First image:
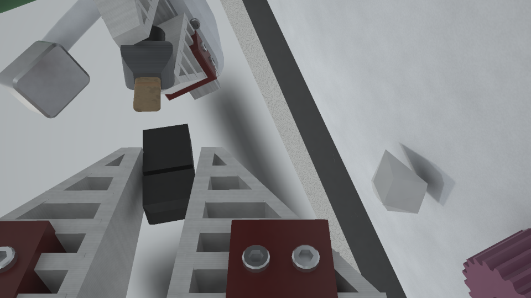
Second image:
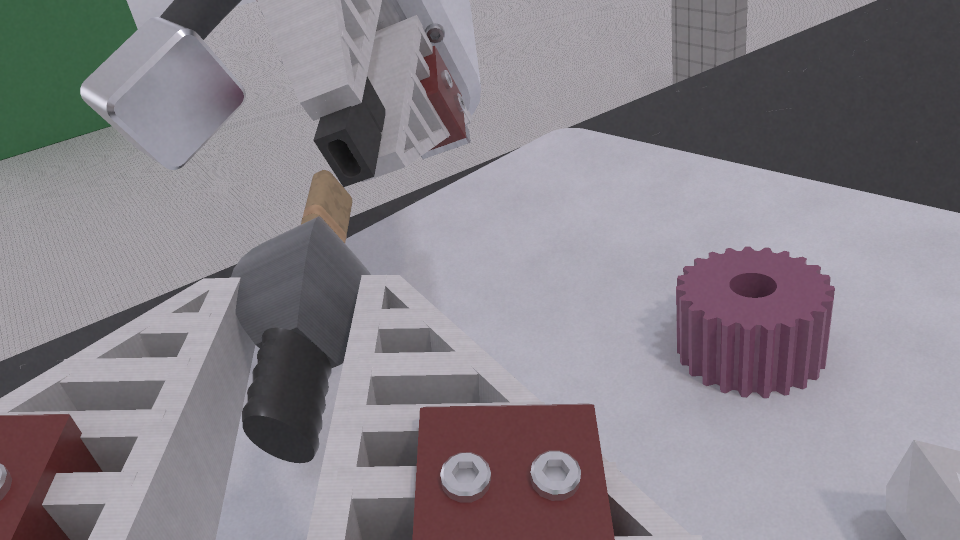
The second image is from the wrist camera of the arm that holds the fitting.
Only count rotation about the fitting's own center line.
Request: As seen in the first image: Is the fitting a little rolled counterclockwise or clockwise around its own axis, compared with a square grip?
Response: Clockwise
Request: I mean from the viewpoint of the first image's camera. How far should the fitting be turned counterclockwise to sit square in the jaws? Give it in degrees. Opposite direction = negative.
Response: 28.0
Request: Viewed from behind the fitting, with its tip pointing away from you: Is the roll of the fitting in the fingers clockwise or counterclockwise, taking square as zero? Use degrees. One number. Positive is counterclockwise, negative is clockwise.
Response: 28.0
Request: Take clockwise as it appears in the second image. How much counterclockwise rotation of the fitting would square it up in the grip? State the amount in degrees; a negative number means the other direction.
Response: -28.0
